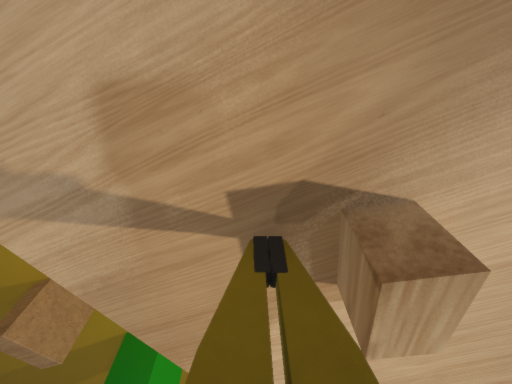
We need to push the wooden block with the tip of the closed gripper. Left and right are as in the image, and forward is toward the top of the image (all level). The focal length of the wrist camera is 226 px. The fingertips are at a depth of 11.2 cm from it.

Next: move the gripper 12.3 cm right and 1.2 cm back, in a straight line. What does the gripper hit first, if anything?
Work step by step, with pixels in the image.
Path of the gripper's tip: (267, 243) to (496, 255)
Height above the table: 0.7 cm to 0.7 cm
After 1.9 cm, a finger hits the wooden block at (378, 302).
Answer: The wooden block

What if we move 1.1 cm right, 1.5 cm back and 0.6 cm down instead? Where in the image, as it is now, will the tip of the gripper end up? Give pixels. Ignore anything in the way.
(286, 254)
